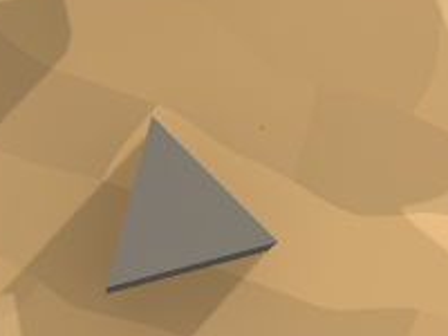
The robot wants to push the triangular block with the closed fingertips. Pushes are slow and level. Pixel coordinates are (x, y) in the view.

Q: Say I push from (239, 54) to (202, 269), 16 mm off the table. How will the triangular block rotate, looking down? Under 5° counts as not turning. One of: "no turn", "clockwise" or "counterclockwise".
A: clockwise
